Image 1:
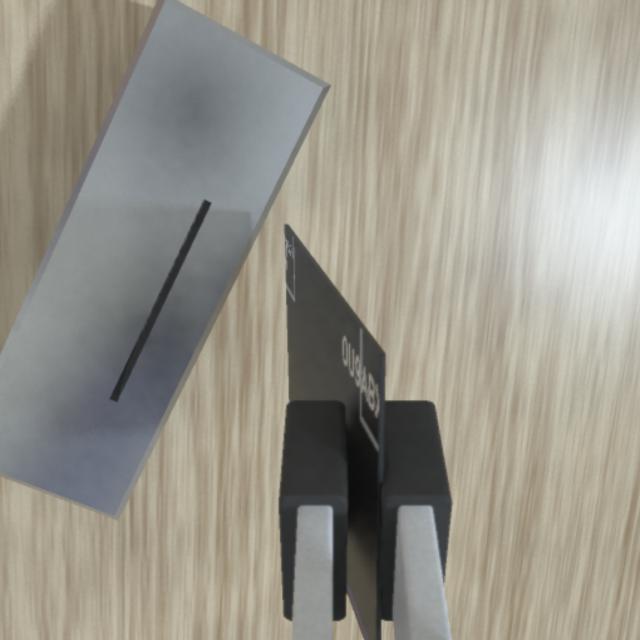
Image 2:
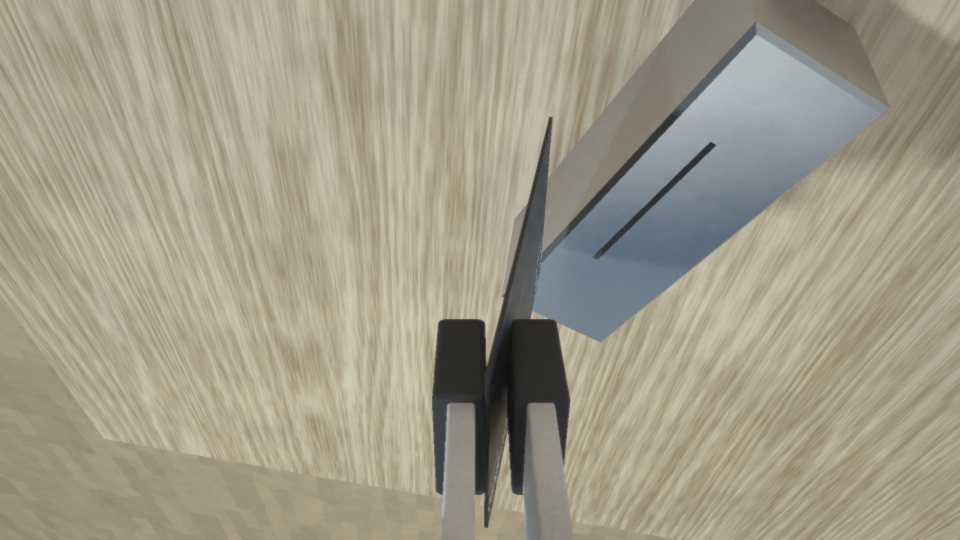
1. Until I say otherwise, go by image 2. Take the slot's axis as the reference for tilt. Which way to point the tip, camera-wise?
Toward the camera.
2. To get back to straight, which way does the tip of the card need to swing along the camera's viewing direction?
Toward the camera
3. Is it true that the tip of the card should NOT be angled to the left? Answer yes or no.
no
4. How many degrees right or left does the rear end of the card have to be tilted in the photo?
3° right.
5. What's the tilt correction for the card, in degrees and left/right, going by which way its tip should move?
3° left
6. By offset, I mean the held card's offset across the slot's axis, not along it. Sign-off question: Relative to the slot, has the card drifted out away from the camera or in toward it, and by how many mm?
In toward the camera, 9.6 mm
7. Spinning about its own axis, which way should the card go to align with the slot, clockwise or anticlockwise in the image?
It should go clockwise.
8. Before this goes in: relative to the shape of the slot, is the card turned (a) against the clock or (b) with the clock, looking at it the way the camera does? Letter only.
a
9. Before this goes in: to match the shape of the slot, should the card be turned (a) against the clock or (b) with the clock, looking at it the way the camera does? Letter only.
b
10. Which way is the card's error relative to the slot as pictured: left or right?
Left
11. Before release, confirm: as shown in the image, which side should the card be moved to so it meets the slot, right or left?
Right
